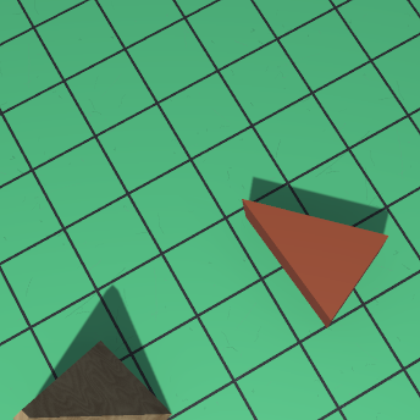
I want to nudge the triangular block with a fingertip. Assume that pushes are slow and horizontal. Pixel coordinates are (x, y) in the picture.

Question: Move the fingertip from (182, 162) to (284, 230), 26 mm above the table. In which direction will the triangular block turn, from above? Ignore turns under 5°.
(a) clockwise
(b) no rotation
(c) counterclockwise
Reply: b
